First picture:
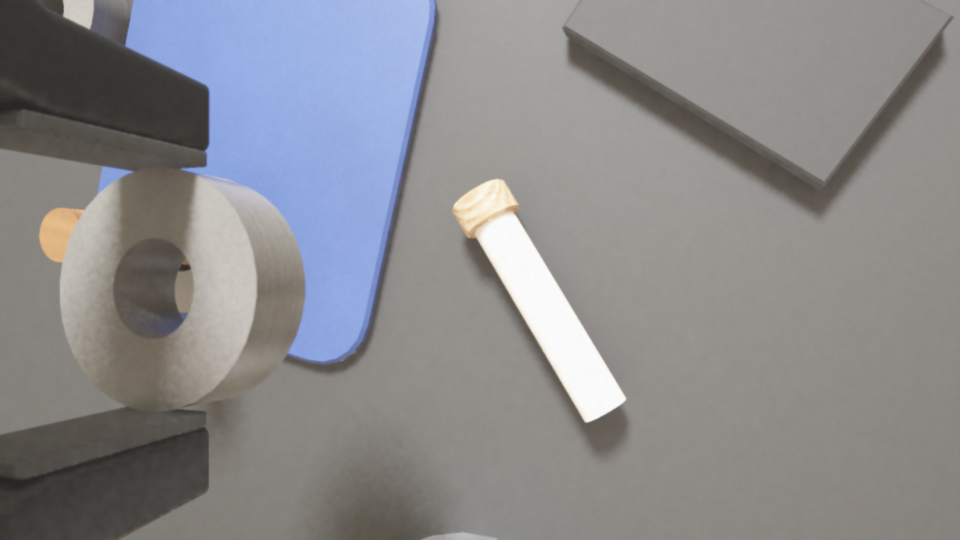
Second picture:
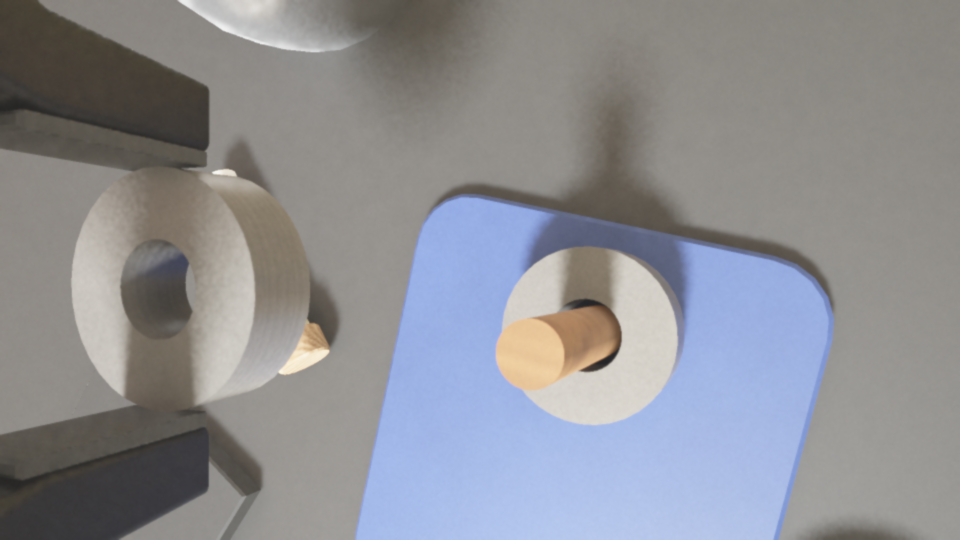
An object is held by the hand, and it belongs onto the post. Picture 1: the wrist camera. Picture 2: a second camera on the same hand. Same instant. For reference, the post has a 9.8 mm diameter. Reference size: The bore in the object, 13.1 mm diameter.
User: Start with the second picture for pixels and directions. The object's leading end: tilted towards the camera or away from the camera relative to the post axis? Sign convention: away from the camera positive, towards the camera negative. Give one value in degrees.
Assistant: 0

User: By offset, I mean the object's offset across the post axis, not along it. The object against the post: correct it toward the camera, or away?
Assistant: toward the camera

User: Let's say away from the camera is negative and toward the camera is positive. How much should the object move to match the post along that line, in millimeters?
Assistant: +41.3 mm
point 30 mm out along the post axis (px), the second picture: (429, 388)
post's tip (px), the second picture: (529, 354)
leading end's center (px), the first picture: (211, 289)

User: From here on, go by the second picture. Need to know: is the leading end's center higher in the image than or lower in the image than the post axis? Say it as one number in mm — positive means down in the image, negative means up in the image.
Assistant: -14.5

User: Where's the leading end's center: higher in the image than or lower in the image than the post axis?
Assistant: higher
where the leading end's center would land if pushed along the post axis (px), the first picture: (262, 287)
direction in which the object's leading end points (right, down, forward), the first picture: [0.31, 0.04, 0.95]
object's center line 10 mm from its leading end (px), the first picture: (160, 288)
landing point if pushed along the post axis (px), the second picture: (276, 284)
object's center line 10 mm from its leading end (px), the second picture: (164, 289)
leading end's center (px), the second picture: (220, 285)
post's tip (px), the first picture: (60, 234)

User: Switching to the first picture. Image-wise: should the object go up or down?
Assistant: Up
